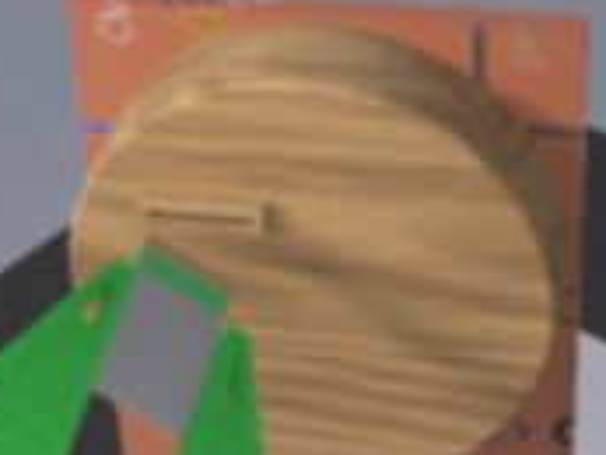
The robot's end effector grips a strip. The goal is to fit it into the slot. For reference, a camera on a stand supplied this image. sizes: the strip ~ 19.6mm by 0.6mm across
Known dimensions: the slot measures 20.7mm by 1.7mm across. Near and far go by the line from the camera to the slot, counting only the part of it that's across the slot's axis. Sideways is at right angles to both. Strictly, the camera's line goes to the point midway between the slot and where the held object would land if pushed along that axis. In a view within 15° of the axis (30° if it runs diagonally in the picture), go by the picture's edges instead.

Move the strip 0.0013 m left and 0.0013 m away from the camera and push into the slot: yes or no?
No. That move goes the wrong way. Tilt the strip's tail end 5 deg toward the camera, pivoting on its tip. Roll it 34 deg counterclockwise, as seen from its tail end. Move the strip 0.0013 m left and 0.0013 m toward the camera. Then guide it straight in.
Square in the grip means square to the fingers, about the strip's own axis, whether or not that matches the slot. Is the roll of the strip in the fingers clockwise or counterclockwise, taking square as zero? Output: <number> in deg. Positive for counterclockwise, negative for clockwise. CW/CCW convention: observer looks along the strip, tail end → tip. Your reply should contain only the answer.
0
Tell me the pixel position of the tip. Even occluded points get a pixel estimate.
(192, 258)
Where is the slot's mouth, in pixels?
(201, 218)
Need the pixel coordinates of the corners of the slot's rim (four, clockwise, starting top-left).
(149, 211), (253, 219), (253, 226), (150, 218)
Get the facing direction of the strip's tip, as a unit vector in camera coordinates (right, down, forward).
[0.19, -0.66, 0.72]
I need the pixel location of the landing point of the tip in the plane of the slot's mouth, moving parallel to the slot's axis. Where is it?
(205, 226)
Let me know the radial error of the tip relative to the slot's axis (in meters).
0.0019
